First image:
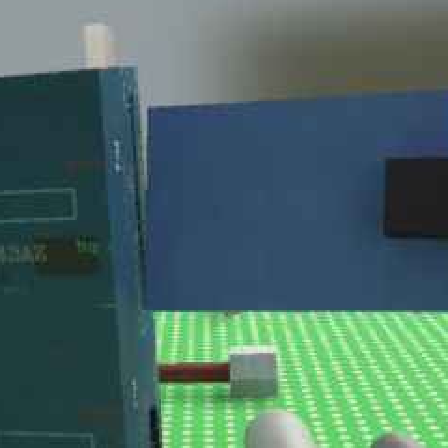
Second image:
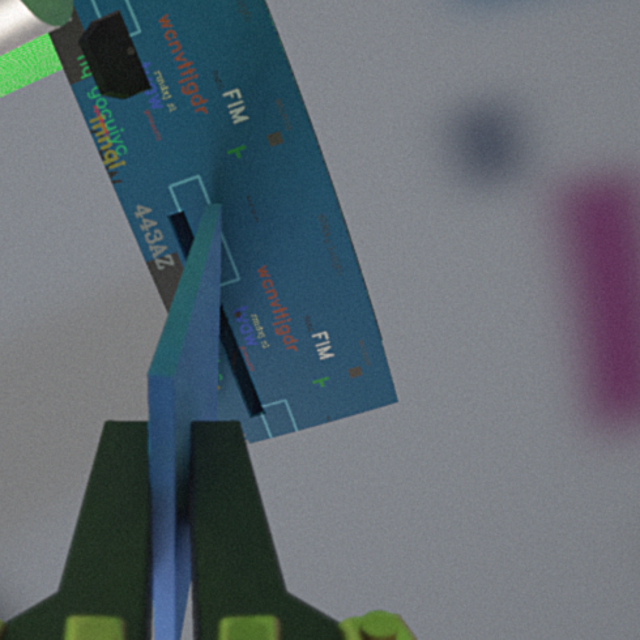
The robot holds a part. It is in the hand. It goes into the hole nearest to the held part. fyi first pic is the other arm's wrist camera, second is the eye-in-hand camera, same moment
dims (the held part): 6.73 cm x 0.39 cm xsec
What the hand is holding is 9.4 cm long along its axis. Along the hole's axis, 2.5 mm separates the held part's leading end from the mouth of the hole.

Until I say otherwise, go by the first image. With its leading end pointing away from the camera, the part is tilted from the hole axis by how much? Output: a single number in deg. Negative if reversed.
1

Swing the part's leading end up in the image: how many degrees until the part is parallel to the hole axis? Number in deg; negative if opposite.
-1

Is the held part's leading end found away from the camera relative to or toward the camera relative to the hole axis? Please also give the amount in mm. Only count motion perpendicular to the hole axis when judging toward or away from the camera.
away, 1 mm

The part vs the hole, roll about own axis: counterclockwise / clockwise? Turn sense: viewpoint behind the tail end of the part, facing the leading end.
clockwise
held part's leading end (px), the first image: [146, 207]
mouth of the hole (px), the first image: [138, 201]
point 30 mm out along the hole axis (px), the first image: [231, 197]
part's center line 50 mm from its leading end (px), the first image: [306, 202]
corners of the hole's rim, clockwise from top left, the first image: [129, 97], [132, 97], [146, 302], [144, 305]
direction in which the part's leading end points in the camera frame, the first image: [-0.95, 0.04, 0.32]
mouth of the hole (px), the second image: [219, 319]
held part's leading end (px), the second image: [212, 318]
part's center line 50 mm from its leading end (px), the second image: [193, 411]
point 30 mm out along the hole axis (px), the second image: [209, 370]
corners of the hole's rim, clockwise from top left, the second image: [168, 215], [183, 210], [264, 412], [251, 416]
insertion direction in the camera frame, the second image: [0.14, -0.35, 0.93]
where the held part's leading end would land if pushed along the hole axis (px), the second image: [213, 314]
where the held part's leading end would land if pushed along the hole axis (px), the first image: [139, 207]
